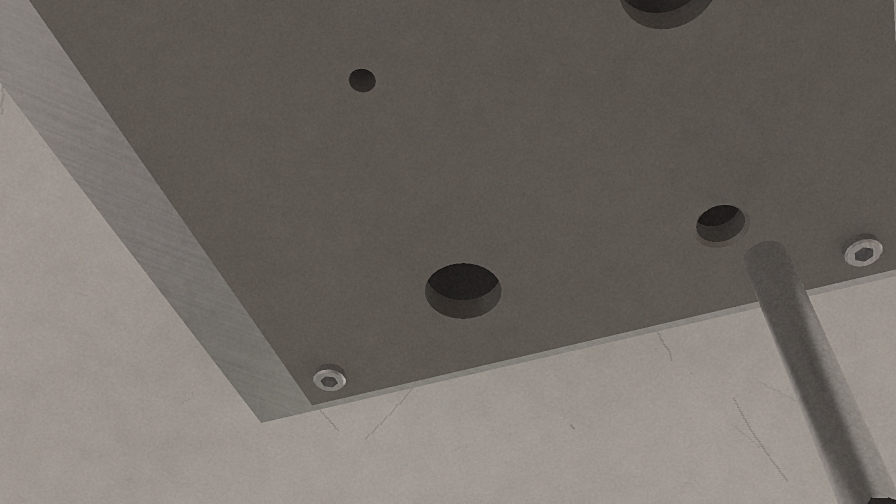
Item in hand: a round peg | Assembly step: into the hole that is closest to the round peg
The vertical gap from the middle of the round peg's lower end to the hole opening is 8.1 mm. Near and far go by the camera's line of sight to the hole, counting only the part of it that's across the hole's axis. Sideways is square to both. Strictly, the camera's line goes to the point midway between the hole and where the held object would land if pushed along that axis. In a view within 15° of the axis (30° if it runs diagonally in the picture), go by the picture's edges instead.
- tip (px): (764, 256)
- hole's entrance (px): (721, 226)
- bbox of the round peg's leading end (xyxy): [742, 239, 787, 273]
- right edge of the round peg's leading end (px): (786, 249)
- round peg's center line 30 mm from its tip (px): (850, 457)
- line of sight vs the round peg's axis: 42.2°
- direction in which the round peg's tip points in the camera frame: [0.00, -0.62, 0.78]
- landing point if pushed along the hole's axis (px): (748, 213)
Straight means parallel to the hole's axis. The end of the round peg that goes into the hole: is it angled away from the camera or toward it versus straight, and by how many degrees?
Away from the camera, 2.3°
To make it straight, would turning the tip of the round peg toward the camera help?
Yes
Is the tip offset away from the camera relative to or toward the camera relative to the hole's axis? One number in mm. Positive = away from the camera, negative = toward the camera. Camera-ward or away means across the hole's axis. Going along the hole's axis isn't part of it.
-0.6
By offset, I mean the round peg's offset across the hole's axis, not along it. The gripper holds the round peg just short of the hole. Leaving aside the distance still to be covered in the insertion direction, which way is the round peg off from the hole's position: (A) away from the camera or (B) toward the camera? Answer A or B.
B
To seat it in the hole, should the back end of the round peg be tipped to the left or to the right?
left
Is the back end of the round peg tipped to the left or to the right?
right
